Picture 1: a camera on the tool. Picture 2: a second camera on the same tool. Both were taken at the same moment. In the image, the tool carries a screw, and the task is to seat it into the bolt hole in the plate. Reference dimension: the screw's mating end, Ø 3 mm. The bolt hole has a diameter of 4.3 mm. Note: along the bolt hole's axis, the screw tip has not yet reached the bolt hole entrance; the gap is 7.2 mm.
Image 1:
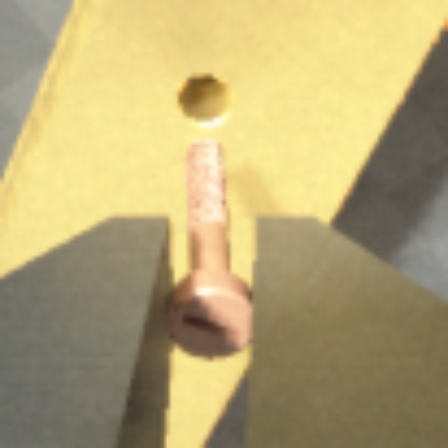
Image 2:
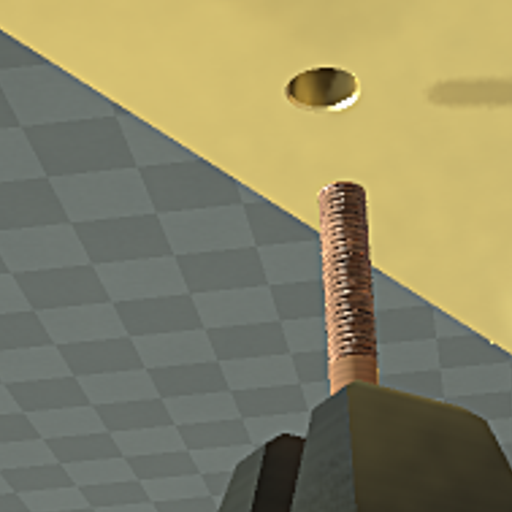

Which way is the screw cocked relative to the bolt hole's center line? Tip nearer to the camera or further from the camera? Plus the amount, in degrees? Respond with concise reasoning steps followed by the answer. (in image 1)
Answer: If it were straight, the screw would be seen about 30° from end-on
It's seen about 29° from end-on
Its tail end leans 30 - 29 = 1° nearer to the camera, so its tip points further from the camera
Answer: further, 1°

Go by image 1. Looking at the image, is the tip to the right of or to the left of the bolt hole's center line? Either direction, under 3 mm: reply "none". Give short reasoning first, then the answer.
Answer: Tip at (204, 153), bolt hole at (205, 100)
Gap along the axis ≈ 7.2 mm
Pushed straight in, it lands at (204, 109)
Its miss has a component of 0.0 px to the left
Scale that way ≈ 12.3 px/mm
Offset = 0.0 / 12.3 = 0.0 mm
Answer: none

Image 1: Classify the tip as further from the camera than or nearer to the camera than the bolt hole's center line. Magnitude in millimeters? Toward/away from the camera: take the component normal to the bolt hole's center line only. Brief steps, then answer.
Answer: Image 1: tip at (204, 153), bolt hole at (205, 100)
Image 2: tip at (341, 193), bolt hole at (323, 90)
Let g be the gap along the axis, d the offset away from image 1's camera, and s the offset to the right in image 1
s ≈ 0.0 mm
In image 1 it looks 4.1 mm out along the axis: 0.47 g + 0.88 d = 4.1
In image 2 it looks 6.2 mm out along the axis: 0.83 g + 0.31 d - 0.47 s = 6.2
Solving: g = 7.2 mm, d = 0.8 mm
Answer: further, 0.8 mm

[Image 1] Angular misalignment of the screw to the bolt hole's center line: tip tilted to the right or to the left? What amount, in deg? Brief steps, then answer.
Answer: Tip at (204, 153)
20 mm back along its center line: (211, 304)
If it were straight, that would be at (203, 310)
The difference has a component of 8.1 px to the right
At about 15.43 px/mm, that's 8.1 / 15.43 = 0.5 mm
Its tail end leans asin(0.5 / 20) = 1° that way, so its tip points to the left
Answer: left, 1°
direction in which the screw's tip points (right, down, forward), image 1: [-0.06, -0.55, 0.83]
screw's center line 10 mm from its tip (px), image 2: (351, 337)
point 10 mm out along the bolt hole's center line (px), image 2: (333, 231)
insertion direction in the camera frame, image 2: [-0.07, -0.94, 0.33]
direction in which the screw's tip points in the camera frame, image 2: [-0.07, -0.93, 0.36]
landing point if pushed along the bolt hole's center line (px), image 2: (334, 93)
